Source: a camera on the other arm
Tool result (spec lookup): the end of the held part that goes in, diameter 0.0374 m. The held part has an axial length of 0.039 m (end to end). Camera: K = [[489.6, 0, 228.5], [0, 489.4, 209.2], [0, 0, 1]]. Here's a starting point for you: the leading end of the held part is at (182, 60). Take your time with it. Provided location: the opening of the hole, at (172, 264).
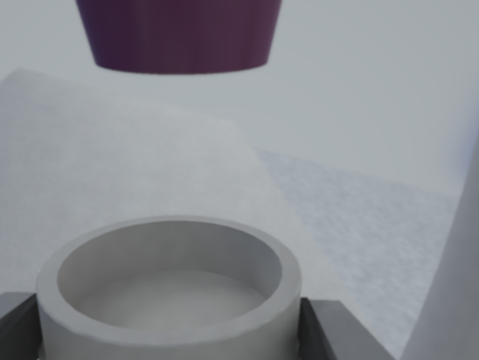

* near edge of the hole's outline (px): (172, 330)
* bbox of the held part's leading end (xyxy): [95, 49, 267, 75]
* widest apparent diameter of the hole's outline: 225 px
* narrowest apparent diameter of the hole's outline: 110 px
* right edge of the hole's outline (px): (280, 260)
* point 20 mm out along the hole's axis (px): (170, 181)
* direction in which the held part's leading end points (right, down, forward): [0.00, 0.90, 0.43]
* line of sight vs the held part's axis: 82°
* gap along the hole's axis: 44 mm
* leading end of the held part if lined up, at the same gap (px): (166, 66)
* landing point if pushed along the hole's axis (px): (185, 240)

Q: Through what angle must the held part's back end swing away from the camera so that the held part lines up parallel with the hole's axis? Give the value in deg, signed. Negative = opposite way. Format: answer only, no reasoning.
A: 3

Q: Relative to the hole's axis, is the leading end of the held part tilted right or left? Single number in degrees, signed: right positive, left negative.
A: 1

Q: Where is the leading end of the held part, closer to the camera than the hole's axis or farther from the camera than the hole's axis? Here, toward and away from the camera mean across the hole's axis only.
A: farther

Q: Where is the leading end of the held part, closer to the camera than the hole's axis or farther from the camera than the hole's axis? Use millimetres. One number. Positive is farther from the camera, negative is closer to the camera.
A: 12

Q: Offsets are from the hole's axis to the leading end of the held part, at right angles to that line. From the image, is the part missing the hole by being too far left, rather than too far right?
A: No
